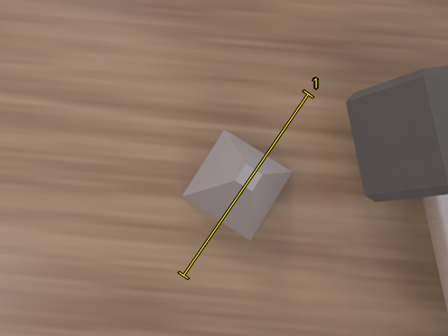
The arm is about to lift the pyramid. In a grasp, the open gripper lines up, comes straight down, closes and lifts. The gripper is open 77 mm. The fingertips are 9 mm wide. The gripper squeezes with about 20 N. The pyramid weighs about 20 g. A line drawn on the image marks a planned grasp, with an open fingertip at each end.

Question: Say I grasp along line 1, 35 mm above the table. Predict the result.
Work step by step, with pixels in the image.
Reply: Open fingertips: [183, 275] and [308, 94]
Way in: clear.
The fingers overlap it by 15 mm from their tips.
Width at the pads: 14 mm
Once gripped, the pads press on it about 15° from head-on.
Weight: about 20 g
Center of mass: [240, 182], 2 mm horizontally from the middle of where it's gripped
The pads can hold that.
Answer: It's held firmly, and lifts cleanly.
